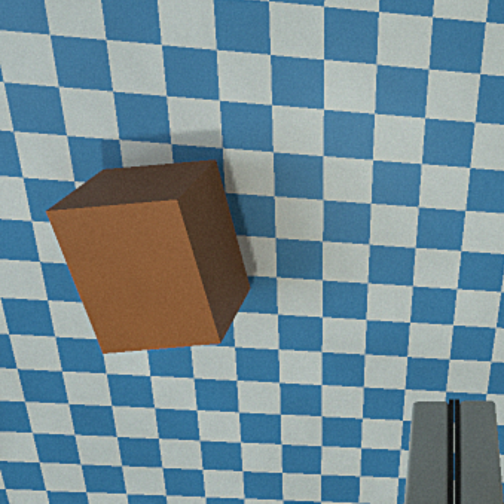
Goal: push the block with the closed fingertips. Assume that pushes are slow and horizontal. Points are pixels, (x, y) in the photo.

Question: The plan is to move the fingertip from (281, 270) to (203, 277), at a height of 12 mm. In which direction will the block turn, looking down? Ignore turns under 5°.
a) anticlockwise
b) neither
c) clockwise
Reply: c
